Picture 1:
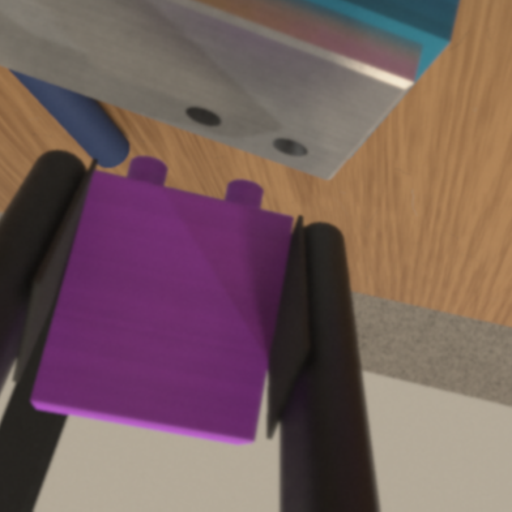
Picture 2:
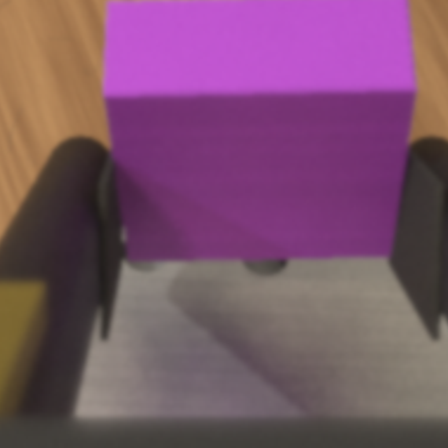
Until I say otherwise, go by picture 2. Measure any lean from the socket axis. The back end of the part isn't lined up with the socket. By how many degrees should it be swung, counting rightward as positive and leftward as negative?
+6°
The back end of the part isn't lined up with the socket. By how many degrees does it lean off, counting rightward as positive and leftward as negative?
-6°
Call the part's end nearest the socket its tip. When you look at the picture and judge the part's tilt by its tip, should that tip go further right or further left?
The tip should go further left.
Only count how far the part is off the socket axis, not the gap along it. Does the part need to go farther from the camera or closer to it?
Farther from the camera, by 4.1 mm.
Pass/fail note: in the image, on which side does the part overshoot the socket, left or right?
Right
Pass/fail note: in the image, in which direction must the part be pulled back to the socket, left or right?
Left
